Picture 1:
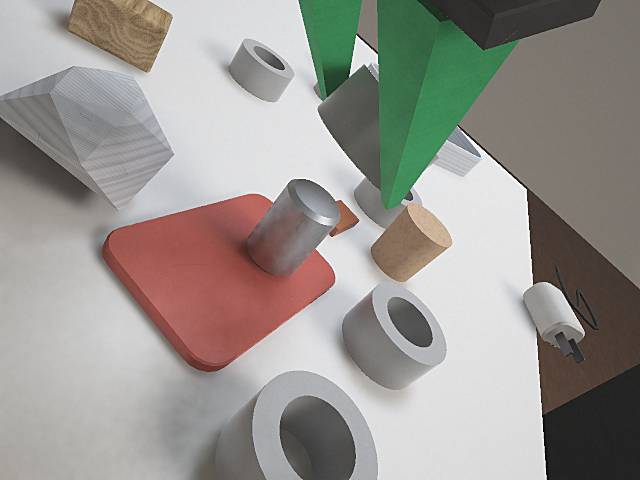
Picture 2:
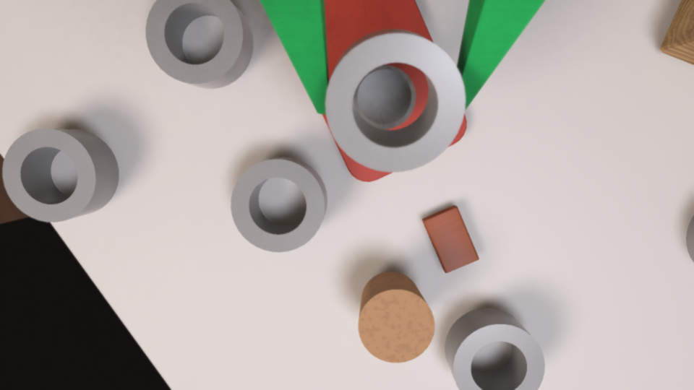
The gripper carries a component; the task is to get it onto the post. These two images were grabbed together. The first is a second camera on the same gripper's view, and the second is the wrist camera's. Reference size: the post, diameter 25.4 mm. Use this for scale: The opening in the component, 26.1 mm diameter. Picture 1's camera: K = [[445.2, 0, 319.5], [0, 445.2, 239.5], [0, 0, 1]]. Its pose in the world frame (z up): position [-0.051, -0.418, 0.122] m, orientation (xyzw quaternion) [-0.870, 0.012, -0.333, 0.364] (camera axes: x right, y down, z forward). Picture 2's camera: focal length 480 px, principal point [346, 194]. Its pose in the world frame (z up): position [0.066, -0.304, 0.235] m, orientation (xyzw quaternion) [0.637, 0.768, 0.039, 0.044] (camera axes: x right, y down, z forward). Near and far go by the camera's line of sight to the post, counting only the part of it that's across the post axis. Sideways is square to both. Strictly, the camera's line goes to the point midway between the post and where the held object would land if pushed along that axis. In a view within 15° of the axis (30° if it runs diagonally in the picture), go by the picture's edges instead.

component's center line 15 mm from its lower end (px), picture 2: [393, 102]

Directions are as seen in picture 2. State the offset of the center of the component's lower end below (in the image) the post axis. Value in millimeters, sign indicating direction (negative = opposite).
+1

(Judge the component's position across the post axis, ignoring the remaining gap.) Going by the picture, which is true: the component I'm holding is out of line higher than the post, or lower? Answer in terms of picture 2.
lower
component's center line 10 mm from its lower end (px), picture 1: [376, 134]

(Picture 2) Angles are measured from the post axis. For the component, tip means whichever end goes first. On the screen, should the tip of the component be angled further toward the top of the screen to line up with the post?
No

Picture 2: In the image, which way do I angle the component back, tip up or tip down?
Tip down
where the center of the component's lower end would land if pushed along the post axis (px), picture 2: [386, 99]
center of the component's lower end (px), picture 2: [390, 93]
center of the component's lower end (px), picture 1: [355, 152]
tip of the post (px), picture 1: [317, 198]
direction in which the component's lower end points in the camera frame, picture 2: [0.02, -0.38, 0.93]
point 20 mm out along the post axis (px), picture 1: [348, 161]
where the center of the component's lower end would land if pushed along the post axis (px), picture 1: [318, 197]
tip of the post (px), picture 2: [384, 97]
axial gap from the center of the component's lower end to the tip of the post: 24 mm
